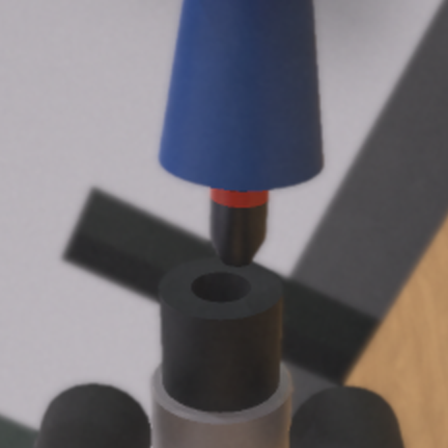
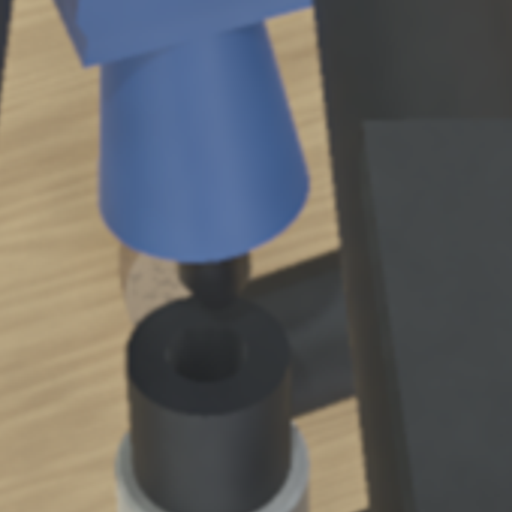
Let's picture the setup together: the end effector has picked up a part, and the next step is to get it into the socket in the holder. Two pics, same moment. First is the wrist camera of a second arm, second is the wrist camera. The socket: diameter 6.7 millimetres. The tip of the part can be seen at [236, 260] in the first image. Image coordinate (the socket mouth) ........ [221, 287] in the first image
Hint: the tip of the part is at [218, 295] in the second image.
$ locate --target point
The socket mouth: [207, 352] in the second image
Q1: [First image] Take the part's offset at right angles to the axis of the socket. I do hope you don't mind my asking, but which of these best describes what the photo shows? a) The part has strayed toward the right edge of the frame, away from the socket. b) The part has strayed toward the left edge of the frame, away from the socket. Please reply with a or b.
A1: a

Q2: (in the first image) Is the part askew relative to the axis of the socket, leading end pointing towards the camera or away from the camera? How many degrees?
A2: towards, 3.7°

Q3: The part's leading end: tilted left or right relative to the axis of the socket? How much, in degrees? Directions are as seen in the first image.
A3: left, 1.8°

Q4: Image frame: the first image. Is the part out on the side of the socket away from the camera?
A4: No

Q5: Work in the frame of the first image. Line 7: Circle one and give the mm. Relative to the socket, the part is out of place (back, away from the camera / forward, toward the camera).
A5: Forward, toward the camera, 2 mm
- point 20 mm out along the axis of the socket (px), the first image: [221, 116]
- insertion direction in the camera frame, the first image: [0.00, 0.79, 0.61]
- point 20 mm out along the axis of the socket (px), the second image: [199, 164]
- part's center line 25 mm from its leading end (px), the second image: [185, 50]
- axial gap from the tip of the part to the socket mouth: 0.4 cm
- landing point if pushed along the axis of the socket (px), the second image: [219, 333]
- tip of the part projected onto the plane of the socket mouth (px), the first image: [236, 294]

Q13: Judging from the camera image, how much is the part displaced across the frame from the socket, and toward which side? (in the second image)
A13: 1 mm toward the right

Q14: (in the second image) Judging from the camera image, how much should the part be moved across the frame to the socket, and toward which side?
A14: 1 mm toward the left
